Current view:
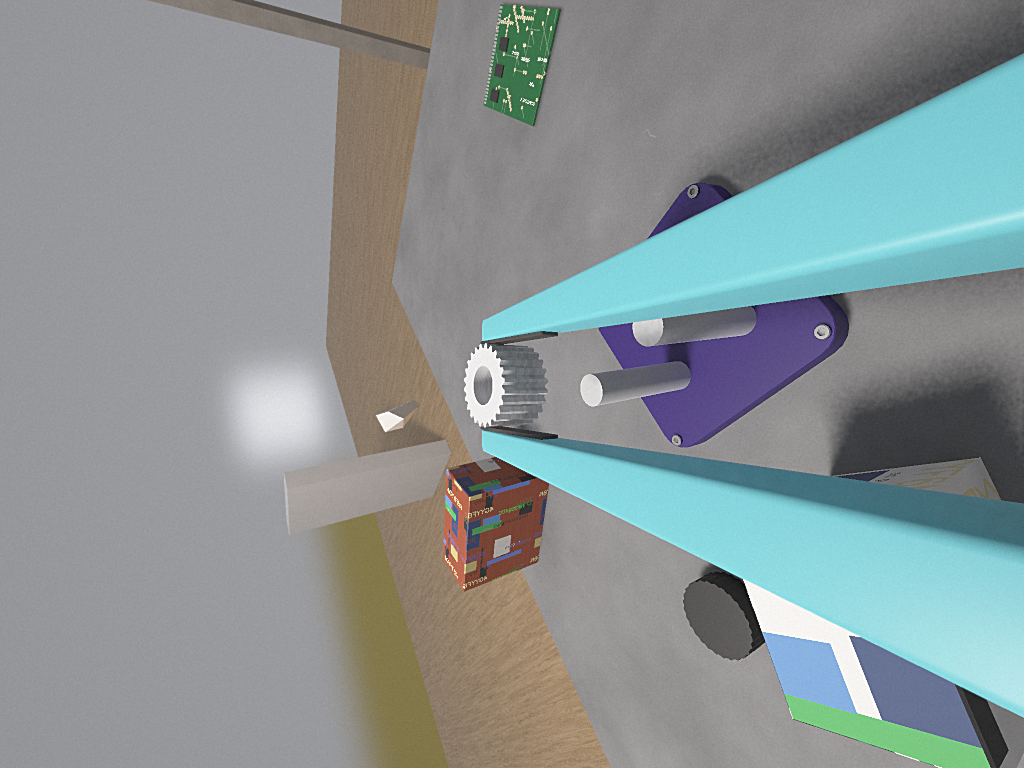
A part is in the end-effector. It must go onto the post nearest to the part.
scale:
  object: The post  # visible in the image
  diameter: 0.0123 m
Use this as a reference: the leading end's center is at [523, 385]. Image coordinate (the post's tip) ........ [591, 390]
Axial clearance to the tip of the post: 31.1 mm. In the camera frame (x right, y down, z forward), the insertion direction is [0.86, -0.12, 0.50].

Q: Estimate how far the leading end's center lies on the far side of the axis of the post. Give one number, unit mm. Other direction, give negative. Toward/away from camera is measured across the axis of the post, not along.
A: -3
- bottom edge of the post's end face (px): [593, 406]

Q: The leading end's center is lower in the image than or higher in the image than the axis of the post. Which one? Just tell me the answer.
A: higher

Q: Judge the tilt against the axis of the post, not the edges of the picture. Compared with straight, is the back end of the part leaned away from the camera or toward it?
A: Toward the camera

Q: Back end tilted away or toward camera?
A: toward
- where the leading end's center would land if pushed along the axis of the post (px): [593, 375]
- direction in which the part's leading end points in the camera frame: [0.85, 0.00, 0.53]
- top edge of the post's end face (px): [588, 374]
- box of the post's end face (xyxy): [580, 374, 602, 406]
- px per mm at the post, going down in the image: 2.7
